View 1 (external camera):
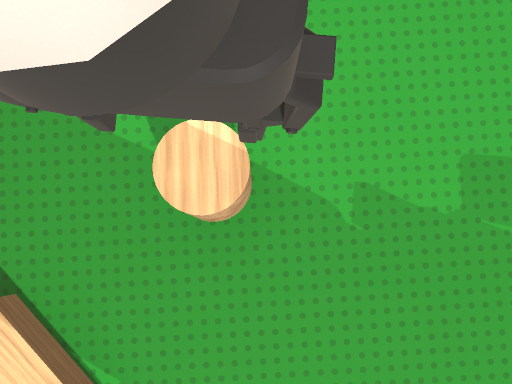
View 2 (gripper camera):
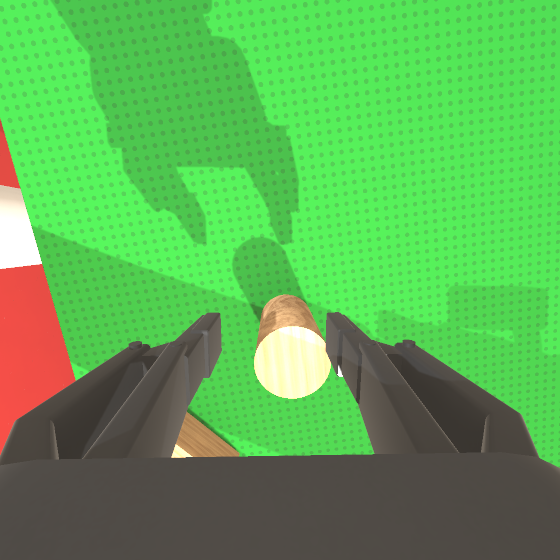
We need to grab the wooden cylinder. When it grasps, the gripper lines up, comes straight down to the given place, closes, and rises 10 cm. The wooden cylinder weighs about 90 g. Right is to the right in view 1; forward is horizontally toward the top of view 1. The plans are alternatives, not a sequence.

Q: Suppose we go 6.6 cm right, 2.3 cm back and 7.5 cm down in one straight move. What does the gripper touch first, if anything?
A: The wooden cylinder

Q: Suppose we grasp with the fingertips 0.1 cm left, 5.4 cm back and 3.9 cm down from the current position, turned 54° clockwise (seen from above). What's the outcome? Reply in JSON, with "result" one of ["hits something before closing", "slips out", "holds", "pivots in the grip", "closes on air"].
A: {"result": "hits something before closing"}

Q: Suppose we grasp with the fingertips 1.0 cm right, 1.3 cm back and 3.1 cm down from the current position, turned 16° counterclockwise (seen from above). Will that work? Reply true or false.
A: true

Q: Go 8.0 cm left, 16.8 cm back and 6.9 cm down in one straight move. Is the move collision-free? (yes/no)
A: no

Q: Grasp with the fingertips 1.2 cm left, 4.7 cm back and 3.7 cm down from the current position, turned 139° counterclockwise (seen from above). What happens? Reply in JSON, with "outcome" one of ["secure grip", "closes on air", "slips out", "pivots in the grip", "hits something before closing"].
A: {"outcome": "slips out"}

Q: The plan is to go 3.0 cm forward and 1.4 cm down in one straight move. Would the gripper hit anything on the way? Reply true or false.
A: false

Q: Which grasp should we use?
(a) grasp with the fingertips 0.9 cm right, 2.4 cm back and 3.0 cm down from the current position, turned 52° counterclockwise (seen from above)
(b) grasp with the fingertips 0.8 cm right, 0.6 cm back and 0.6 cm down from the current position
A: (a)

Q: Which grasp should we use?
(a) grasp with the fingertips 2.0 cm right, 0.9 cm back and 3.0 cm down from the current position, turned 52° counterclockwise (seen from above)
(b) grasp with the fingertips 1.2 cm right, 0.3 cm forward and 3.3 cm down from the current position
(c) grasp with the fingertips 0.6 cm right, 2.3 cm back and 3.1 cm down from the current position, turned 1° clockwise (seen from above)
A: (c)

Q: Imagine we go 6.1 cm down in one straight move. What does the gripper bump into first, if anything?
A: The wooden cylinder

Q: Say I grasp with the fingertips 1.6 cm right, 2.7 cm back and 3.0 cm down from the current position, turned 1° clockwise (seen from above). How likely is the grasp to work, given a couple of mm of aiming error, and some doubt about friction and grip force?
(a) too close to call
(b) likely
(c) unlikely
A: a
